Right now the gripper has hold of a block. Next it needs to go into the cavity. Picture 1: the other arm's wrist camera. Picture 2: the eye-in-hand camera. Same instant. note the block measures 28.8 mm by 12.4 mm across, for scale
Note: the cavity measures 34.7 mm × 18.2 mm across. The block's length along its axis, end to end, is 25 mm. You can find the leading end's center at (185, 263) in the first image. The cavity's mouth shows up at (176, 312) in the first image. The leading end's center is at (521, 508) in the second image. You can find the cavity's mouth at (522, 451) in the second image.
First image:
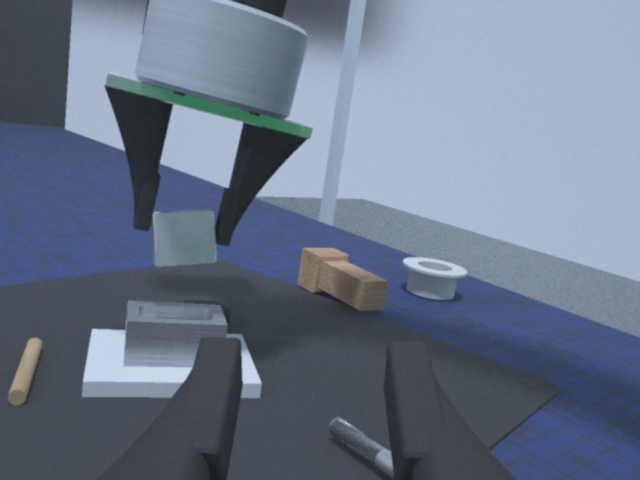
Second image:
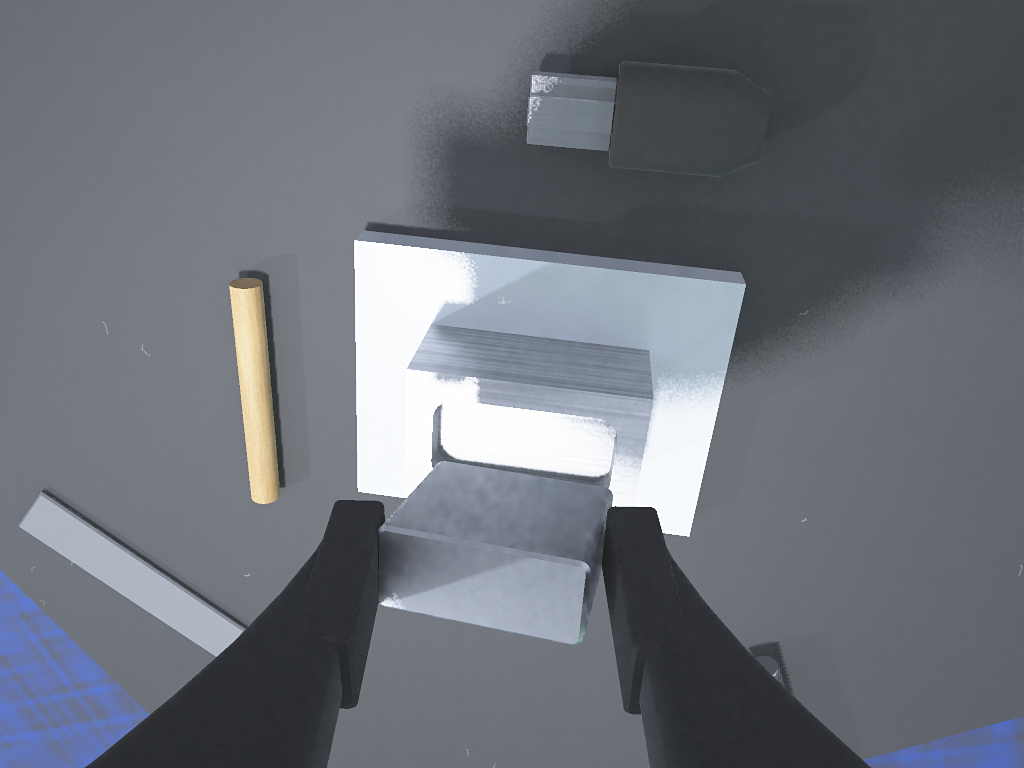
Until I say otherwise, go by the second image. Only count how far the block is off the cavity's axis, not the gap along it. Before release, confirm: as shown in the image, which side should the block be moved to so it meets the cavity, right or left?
Left
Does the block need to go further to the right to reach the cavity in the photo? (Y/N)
N
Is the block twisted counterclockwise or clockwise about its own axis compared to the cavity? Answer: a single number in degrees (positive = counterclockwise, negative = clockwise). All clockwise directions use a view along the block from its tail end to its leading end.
+2.2
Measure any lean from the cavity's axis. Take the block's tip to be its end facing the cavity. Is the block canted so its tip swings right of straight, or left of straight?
Right
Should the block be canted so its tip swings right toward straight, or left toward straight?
Left
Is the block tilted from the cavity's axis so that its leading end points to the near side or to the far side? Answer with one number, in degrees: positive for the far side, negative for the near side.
+9.5
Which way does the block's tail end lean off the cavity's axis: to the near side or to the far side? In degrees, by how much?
near side, 9.5 degrees
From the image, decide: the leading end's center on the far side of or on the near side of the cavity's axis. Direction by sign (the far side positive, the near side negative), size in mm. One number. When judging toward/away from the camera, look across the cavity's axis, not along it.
-4
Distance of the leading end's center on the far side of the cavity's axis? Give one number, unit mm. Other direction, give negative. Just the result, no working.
-4
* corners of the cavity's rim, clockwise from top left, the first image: (139, 304), (211, 307), (215, 320), (139, 317)
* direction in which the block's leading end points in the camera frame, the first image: [0.04, 1.00, 0.08]
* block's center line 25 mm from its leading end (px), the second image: (478, 586)
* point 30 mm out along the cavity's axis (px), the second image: (501, 551)
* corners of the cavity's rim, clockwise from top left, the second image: (433, 397), (620, 421), (607, 502), (430, 479)
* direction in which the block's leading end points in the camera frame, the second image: [0.24, -0.27, 0.93]
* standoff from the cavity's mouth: 23 mm
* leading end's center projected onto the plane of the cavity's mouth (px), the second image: (534, 434)
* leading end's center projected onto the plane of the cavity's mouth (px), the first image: (180, 309)
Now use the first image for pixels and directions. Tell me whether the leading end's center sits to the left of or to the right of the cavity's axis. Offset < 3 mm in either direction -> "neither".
neither
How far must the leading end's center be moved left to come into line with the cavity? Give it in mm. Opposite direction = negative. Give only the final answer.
+2
